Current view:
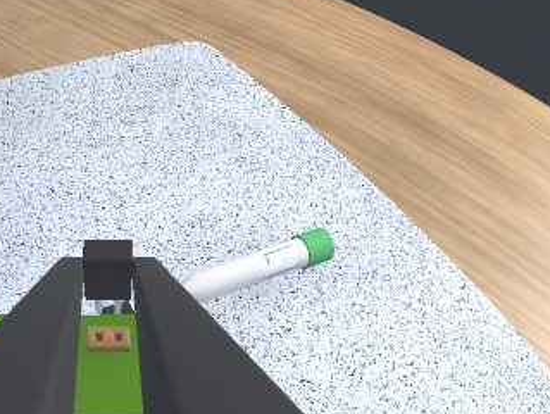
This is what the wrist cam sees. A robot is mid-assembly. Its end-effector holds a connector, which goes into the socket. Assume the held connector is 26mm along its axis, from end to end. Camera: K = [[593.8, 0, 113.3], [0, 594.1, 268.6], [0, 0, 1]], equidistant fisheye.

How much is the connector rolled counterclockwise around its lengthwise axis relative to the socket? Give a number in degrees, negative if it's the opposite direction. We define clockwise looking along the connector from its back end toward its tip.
0.0
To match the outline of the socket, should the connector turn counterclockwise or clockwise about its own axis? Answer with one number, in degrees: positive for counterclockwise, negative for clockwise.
0.0
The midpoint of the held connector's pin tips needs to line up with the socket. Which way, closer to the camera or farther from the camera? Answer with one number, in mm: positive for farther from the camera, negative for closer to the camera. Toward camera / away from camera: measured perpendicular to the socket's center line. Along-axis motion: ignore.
-4.3
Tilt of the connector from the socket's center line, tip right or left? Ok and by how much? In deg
0.0 degrees
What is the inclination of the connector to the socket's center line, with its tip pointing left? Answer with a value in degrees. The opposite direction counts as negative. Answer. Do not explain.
0.0
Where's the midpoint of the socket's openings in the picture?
[108, 336]
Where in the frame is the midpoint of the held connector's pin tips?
[108, 311]
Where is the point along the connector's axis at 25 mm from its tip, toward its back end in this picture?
[108, 252]
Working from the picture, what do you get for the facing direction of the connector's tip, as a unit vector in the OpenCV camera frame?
[-0.01, 0.58, 0.81]
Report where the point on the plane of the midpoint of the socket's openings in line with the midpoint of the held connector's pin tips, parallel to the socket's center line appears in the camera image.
[108, 322]
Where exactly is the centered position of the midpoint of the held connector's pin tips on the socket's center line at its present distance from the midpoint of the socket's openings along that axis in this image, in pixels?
[108, 325]
